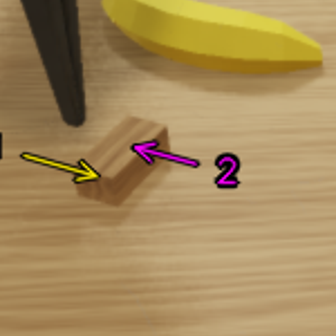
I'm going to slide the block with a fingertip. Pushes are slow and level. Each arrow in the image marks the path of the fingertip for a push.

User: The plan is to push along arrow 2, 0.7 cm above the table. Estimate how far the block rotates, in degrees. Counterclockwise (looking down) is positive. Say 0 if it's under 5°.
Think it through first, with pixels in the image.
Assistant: The push goes from (196, 163) to (135, 147).
In the image, it goes mostly left.
The center of mass is at (123, 159).
The push's line passes above the center of mass.
Pushing left, above the center of mass, turns it counterclockwise.
Answer: 34
